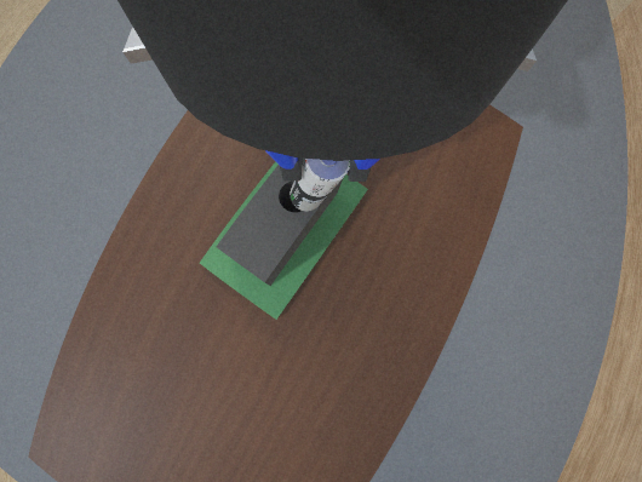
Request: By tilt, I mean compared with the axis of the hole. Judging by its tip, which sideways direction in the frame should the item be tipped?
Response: Right

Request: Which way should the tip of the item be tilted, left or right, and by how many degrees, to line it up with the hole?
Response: Right, 6 degrees

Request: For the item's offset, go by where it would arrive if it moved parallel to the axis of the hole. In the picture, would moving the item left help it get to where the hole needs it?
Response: Yes

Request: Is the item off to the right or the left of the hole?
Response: It's off to the right.

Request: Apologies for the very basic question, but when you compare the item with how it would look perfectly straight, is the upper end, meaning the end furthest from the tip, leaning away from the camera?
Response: No

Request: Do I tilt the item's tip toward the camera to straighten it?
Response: Yes.

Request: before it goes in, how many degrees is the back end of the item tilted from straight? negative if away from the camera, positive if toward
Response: +3°
